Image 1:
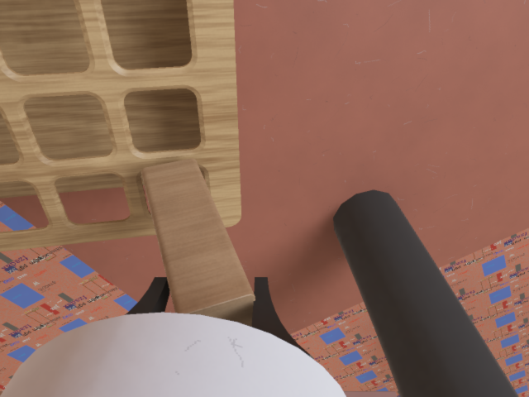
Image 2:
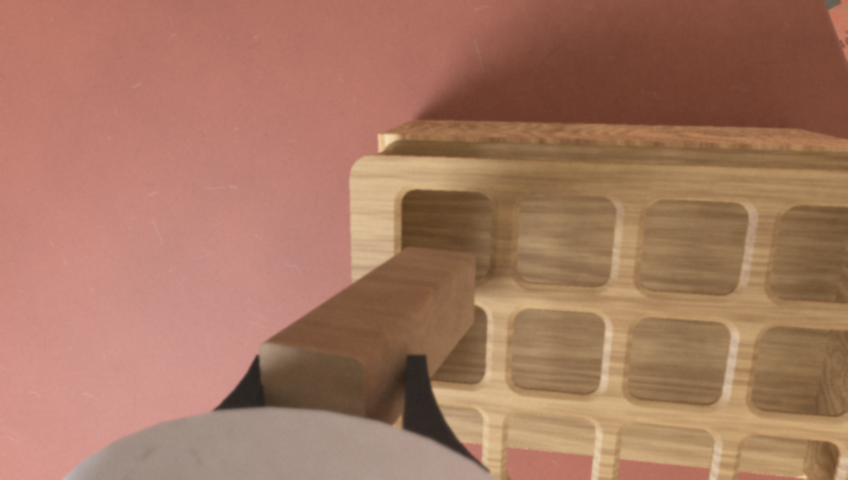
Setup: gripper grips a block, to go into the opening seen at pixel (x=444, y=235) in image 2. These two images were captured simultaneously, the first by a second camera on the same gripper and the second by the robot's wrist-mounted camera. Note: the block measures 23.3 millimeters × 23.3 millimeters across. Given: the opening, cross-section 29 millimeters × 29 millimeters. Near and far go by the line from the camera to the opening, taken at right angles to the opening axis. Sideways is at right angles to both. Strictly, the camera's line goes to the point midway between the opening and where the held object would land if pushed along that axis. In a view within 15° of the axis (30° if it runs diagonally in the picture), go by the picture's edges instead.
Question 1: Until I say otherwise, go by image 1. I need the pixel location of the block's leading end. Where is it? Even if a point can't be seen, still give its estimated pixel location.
(172, 184)

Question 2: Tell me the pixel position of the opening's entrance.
(175, 194)

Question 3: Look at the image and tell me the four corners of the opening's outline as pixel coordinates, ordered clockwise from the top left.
(138, 171), (203, 166), (208, 213), (149, 220)

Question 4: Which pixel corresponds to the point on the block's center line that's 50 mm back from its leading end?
(199, 266)

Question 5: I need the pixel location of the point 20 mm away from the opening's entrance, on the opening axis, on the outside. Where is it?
(175, 222)

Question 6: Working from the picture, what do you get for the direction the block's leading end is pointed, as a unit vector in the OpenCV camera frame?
[-0.35, -0.60, 0.72]

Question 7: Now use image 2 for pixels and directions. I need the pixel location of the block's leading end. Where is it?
(438, 285)

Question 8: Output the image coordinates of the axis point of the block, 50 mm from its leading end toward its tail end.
(368, 351)

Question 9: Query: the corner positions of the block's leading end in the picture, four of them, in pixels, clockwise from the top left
(403, 245), (476, 253), (474, 326), (403, 316)

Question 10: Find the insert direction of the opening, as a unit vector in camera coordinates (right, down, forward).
[0.17, -0.26, 0.95]

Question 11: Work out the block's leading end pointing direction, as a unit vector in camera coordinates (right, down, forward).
[0.35, -0.24, 0.90]

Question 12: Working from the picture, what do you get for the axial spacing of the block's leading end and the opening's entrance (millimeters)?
10.2 mm

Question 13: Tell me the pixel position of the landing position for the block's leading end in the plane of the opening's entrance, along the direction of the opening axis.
(443, 275)

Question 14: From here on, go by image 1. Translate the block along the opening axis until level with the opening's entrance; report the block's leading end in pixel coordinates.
(172, 171)

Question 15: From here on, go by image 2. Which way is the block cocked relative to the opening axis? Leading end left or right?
right

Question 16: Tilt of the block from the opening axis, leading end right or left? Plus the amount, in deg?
right, 10.3 degrees

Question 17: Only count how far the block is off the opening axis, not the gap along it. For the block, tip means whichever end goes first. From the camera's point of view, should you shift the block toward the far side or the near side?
The near side

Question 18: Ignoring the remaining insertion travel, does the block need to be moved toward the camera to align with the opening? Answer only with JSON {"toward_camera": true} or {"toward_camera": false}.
{"toward_camera": true}

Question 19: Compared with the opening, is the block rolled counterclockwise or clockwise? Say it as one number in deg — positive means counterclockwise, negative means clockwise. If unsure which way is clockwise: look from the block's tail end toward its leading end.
0.5

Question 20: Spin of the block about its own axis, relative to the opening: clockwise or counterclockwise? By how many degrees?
counterclockwise, 0.5 degrees
